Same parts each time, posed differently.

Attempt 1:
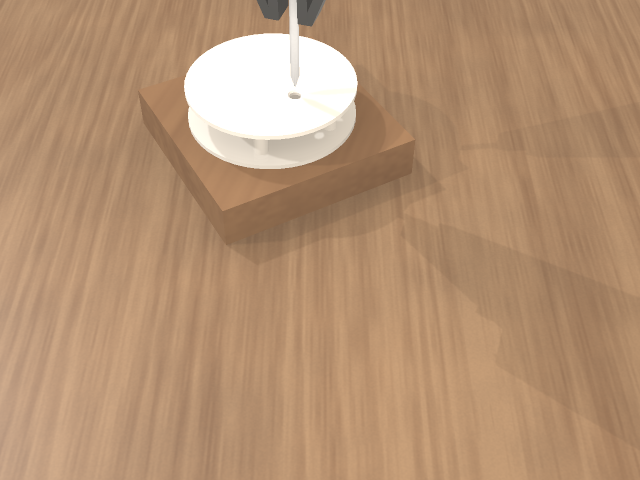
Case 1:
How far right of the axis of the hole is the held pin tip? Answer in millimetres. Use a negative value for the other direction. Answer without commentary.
0.0
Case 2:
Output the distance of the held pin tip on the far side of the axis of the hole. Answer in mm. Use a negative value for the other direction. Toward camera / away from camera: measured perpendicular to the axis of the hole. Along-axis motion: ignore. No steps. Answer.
0.0
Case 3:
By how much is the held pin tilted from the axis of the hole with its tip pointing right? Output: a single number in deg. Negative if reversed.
0
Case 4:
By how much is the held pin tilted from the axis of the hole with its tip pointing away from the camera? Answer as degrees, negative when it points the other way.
0
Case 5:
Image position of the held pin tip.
(295, 86)

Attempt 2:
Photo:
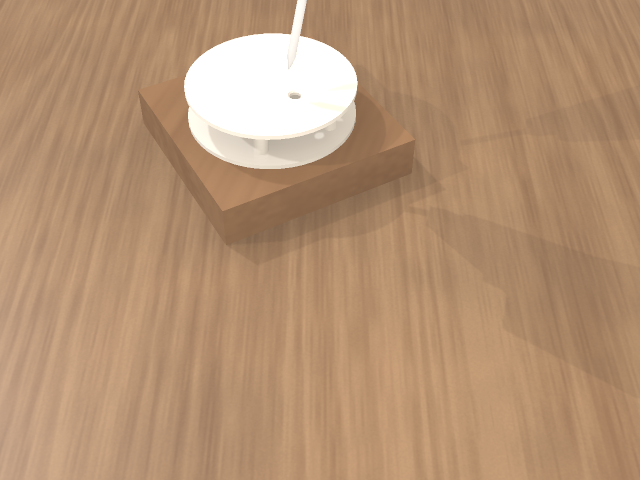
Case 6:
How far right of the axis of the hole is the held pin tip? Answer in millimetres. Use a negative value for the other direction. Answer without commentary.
-2.0
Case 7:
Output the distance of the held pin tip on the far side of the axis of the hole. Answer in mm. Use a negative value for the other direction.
0.9
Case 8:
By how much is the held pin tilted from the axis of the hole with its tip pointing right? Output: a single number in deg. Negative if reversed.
-12
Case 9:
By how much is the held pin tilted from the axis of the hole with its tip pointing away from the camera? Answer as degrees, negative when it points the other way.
-14
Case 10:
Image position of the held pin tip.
(288, 69)

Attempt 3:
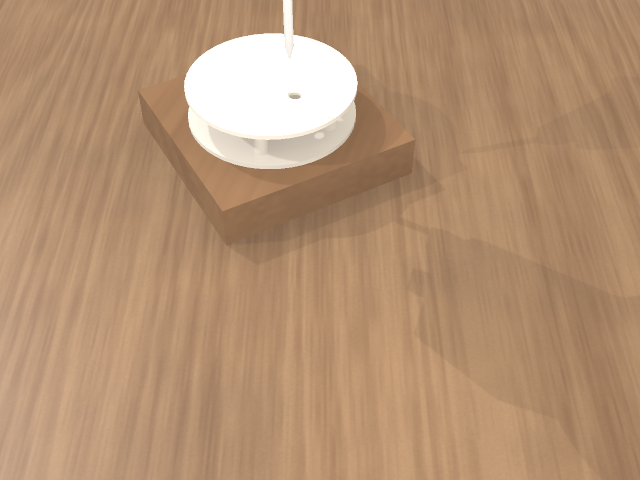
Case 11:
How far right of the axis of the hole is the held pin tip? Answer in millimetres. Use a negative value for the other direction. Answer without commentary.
-1.6
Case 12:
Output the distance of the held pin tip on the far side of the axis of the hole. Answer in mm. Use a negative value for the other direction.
-2.8
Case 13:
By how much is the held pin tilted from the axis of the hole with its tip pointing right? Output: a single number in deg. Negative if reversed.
1
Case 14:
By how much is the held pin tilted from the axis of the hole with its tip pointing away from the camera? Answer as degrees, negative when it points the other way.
-10
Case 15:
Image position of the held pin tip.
(289, 58)

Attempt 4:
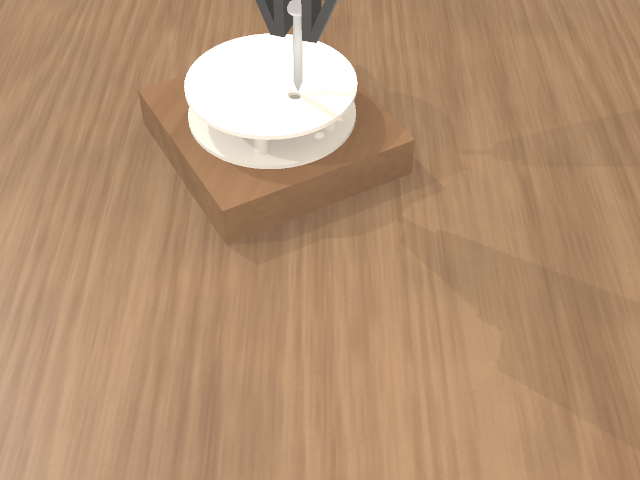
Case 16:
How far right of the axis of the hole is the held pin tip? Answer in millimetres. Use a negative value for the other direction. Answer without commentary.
1.0
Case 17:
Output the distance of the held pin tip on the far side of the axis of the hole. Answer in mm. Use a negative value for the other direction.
0.7
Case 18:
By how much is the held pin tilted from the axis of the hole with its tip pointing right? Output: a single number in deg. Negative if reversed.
0
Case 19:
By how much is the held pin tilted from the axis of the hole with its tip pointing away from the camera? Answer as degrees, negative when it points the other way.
11
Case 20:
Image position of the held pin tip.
(297, 90)

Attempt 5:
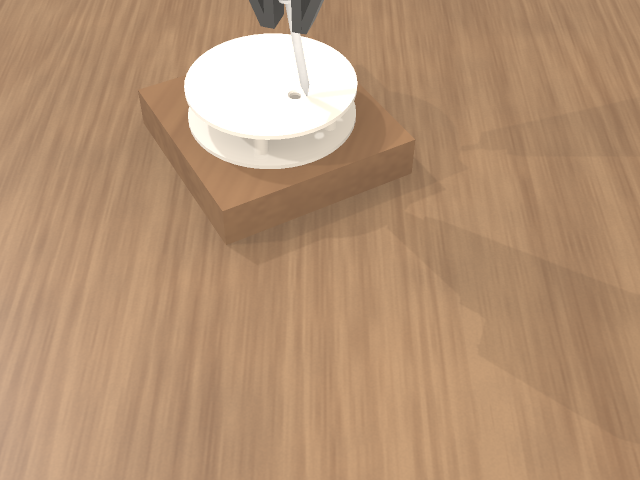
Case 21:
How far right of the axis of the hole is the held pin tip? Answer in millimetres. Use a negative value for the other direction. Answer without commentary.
4.0
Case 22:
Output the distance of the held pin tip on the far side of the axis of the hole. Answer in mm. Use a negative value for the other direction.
-1.1
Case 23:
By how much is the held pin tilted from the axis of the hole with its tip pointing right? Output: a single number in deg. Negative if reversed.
9
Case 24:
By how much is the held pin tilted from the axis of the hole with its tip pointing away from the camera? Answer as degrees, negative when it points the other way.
-4
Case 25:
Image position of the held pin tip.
(307, 96)

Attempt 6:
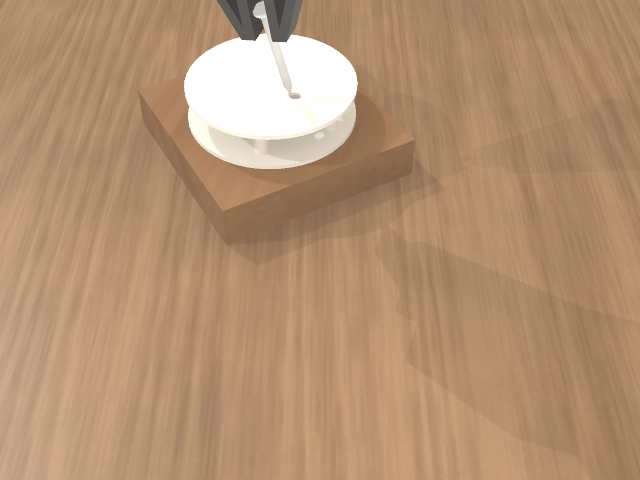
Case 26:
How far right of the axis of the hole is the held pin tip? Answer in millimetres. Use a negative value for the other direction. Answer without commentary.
-1.5
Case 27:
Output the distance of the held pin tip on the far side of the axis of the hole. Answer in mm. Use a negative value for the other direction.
-4.1
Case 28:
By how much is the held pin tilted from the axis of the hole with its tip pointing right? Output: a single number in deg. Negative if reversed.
12
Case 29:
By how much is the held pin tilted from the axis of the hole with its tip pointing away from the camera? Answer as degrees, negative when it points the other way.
9
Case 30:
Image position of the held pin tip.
(290, 94)
